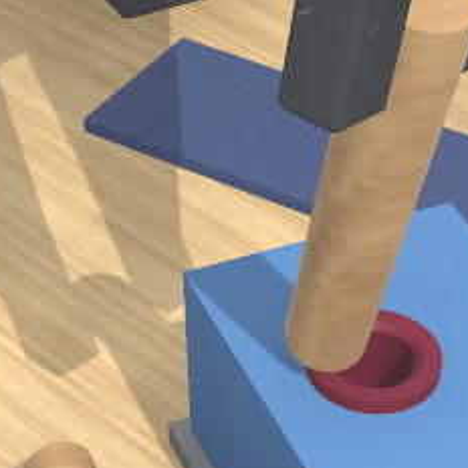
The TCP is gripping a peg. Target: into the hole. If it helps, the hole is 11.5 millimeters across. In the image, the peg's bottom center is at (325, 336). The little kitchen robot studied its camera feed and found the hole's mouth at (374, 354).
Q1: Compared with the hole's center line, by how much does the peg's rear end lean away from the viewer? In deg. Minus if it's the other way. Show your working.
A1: If it were straight, the peg would be seen about 49° from end-on
It's seen about 35° from end-on
Its rear end leans 49 - 35 = 14° toward the viewer, so its bottom points away from the viewer
So: -14
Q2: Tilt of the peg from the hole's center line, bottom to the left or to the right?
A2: Left
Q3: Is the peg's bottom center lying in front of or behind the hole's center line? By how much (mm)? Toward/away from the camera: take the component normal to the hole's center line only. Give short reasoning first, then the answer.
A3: Bottom at (325, 336), hole at (374, 354)
Gap along the axis ≈ 1.9 mm
Pushed straight in, it lands at (324, 347)
Its miss has a component of 2.5 px away from the viewer
Scale that way ≈ 5.04 px/mm
Offset = 2.5 / 5.04 = 0.5 mm
So: Behind, 0.5 mm
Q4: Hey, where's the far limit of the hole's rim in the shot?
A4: (376, 325)
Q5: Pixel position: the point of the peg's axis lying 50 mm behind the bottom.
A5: (412, 37)
